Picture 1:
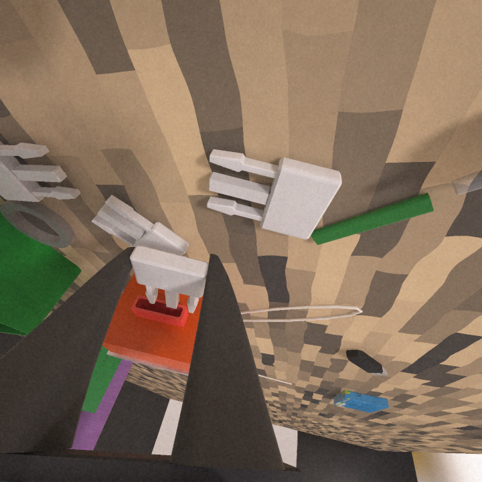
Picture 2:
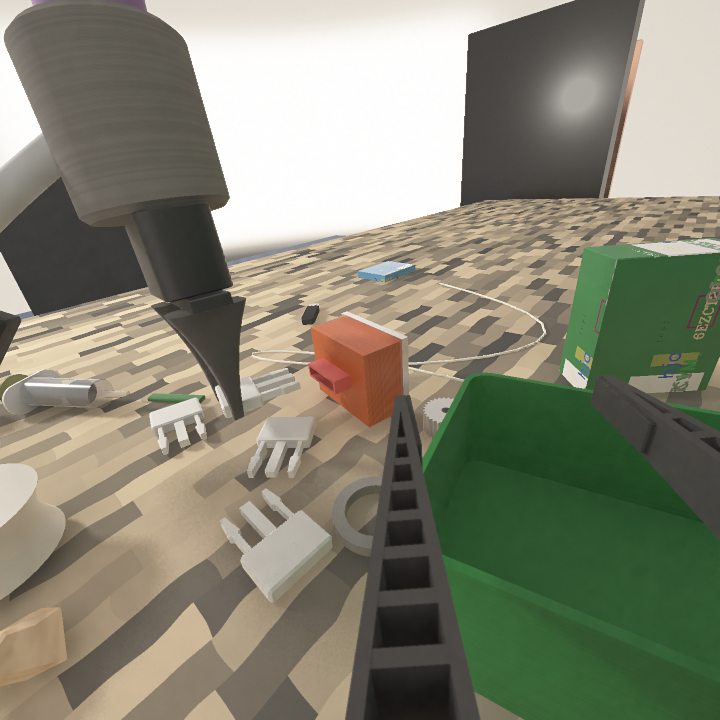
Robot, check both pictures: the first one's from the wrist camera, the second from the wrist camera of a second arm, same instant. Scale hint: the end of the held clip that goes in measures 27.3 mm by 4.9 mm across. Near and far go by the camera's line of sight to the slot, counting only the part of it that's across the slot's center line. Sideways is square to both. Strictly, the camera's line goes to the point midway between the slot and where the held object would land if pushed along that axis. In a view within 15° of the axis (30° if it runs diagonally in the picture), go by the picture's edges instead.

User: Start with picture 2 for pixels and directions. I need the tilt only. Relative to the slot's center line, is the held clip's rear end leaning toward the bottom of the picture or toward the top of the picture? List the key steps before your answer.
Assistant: Tip at (293, 377)
30 mm back along its center line: (245, 393)
If it were straight, that would be at (247, 395)
The difference has a component of 3.0 px toward the top of the picture
At about 1.69 px/mm, that's 3.0 / 1.69 = 1.8 mm
Its rear end leans asin(1.8 / 30) = 3° that way, so its tip points toward the bottom of the picture
=> Up

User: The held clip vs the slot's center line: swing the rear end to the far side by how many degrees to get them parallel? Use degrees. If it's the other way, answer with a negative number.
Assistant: -7

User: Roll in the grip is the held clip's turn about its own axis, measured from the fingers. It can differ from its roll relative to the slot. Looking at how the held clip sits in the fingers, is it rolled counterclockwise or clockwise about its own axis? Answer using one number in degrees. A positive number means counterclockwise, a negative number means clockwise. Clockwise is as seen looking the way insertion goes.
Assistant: -6

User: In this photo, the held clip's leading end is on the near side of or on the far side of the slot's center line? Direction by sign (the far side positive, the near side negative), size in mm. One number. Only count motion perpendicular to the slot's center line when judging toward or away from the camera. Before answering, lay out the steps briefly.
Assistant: Picture 2: tip at (293, 377), slot at (321, 378)
Picture 1: tip at (172, 304), slot at (159, 307)
Let g be the gap along the axis, d the offset away from picture 2's camera, and s the offset downward in picture 2
s ≈ -6.9 mm
In picture 2 it looks 15.6 mm out along the axis: 0.92 g + 0.39 d + 0.01 s = 15.6
In picture 1 it looks 7.0 mm across the axis (right is positive): 0.97 d + 0.25 s = 7.0
Solving: g = 13.2 mm, d = 9.0 mm
=> 9.0

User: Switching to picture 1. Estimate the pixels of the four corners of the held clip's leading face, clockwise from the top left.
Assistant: (152, 295), (195, 305), (193, 313), (149, 303)

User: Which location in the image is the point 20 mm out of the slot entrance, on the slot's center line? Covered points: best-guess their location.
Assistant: (151, 292)

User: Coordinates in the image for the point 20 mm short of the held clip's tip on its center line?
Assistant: (172, 287)

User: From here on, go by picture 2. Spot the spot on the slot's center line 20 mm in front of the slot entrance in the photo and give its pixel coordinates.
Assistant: (292, 390)

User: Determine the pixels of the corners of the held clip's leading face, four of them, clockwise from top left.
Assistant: (286, 367), (299, 381), (300, 388), (288, 374)

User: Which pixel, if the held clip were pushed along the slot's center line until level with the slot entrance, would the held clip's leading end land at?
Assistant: (311, 370)

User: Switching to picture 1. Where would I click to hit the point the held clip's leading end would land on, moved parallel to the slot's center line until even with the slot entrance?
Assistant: (176, 313)
